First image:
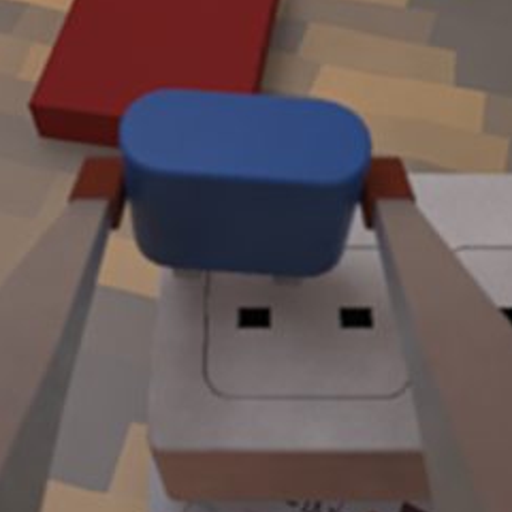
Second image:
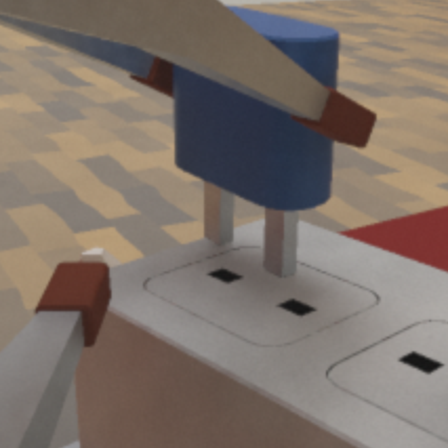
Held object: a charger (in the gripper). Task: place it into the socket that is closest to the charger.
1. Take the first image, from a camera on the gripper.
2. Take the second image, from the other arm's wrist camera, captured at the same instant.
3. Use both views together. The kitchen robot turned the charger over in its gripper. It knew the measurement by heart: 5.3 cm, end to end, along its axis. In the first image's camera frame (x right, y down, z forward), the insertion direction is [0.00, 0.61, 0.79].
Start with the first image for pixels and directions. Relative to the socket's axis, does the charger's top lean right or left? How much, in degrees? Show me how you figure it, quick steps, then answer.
Leading end at [237, 273]
50 mm back along its center line: [245, 144]
If it were straight, that would be at [233, 144]
The difference has a component of 11.4 px right
At about 5.76 px/mm, that's 11.4 / 5.76 = 2.0 mm
Its top leans asin(2.0 / 50) = 2° that way, so its leading end points left
So: 2° right
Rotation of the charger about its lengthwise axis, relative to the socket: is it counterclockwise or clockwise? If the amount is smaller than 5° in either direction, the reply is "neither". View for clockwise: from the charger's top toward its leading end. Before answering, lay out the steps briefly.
Across its leading end, its midline runs from [173, 269] to [300, 278]
Matched to the socket, that would run from [173, 272] to [300, 275]
So it's rolled about 3° clockwise
So: neither
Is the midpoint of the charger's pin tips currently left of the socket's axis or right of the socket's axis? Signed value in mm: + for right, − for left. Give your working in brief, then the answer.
Leading end at [237, 273], socket at [305, 317]
Gap along the axis ≈ 0.7 mm
Pushed straight in, it lands at [237, 275]
Its miss has a component of 69.5 px left
Scale that way ≈ 4.57 px/mm
Offset = 69.5 / 4.57 = 15.2 mm
So: -15.2
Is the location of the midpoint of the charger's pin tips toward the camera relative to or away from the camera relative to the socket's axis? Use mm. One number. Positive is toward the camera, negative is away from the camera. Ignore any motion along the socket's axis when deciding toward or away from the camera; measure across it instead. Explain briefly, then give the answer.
The first image: leading end at [237, 273], socket at [305, 317]
The second image: leading end at [247, 256], socket at [259, 290]
Let g be the gap along the axis, d the offset away from the first image's camera, and s the offset to the right in the first image
s ≈ -15.2 mm
In the first image it looks 7.1 mm out along the axis: 0.4 g + 0.91 d + 0.1 s = 7.1
In the second image it looks 7.9 mm out along the axis: 0.91 g + 0.26 d - 0.32 s = 7.9
Solving: g = 0.7 mm, d = 9.2 mm
So: -9.2
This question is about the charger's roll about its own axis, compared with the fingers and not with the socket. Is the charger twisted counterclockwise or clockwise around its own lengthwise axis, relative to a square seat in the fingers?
Clockwise
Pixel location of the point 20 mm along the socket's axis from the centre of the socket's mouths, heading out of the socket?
[310, 276]
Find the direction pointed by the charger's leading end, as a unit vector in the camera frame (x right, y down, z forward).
[-0.04, 0.61, 0.79]
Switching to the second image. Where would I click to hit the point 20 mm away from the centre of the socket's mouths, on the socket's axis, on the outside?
[259, 200]
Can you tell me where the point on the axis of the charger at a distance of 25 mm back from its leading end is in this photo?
[250, 150]
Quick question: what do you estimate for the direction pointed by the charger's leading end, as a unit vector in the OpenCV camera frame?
[-0.04, 0.94, 0.35]
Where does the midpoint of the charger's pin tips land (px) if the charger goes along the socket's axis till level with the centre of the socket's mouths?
[247, 258]
